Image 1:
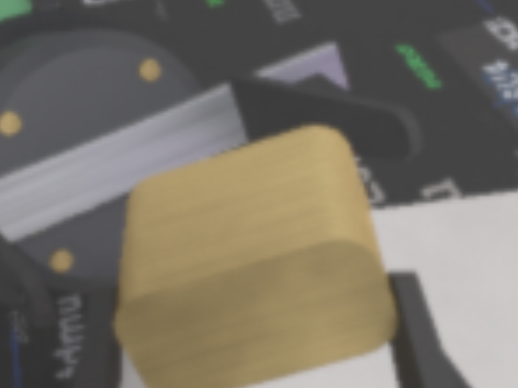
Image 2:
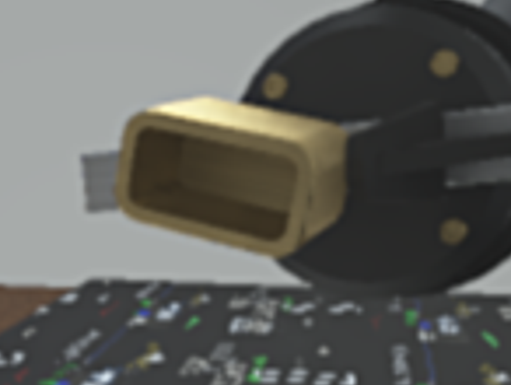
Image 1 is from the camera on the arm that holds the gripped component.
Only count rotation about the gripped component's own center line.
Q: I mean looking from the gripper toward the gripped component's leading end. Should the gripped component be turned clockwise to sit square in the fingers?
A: Yes
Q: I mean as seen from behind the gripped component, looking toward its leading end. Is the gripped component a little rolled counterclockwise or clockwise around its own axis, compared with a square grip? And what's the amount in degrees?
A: 18 degrees counterclockwise
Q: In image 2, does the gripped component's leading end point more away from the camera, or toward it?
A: Toward
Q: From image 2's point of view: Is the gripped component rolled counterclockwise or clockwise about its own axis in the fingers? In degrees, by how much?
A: 18 degrees clockwise
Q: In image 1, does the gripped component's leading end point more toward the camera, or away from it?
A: Away
